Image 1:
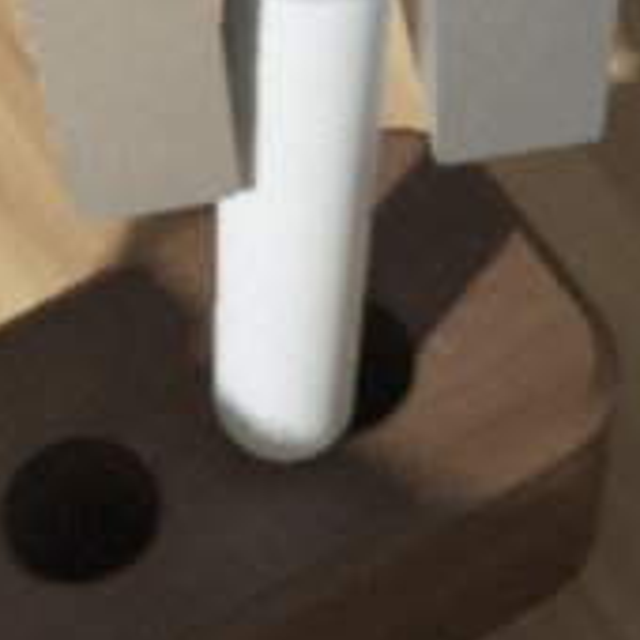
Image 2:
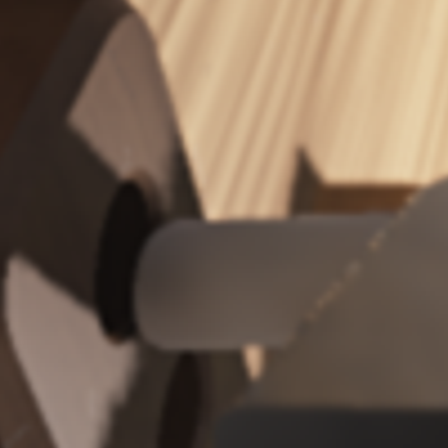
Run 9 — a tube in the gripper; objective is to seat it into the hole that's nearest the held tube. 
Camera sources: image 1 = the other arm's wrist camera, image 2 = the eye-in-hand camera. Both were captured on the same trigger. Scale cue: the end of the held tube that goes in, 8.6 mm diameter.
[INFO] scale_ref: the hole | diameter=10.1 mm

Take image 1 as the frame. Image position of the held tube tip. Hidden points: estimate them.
(283, 407)
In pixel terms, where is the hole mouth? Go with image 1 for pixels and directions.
(339, 357)
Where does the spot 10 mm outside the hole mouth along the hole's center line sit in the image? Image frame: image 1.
(334, 280)
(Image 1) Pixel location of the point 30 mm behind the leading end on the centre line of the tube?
(300, 107)
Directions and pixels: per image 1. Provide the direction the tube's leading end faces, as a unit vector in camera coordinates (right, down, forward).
[-0.02, 0.63, 0.78]
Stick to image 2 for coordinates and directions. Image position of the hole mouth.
(130, 255)
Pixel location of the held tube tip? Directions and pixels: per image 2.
(162, 284)
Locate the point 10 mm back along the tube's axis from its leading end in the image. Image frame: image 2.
(300, 280)
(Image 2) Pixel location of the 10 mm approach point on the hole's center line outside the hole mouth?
(279, 257)
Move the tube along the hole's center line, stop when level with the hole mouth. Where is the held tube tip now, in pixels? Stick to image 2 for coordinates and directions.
(153, 284)
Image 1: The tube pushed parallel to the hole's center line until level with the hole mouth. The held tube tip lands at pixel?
(284, 412)
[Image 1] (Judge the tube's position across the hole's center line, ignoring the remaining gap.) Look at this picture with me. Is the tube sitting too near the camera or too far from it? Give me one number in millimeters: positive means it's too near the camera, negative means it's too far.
+3.6 mm
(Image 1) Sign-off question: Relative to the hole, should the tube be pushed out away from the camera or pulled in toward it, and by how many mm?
Out away from the camera, 3.6 mm
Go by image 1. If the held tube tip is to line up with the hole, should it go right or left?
right
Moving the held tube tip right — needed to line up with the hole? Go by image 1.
yes
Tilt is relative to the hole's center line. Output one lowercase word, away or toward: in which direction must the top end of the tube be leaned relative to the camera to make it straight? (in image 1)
toward
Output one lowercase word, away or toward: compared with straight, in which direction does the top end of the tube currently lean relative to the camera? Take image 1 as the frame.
away
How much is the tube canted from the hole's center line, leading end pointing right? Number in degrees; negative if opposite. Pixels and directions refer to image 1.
-5
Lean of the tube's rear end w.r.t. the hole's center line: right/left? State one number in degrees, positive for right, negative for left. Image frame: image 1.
+5
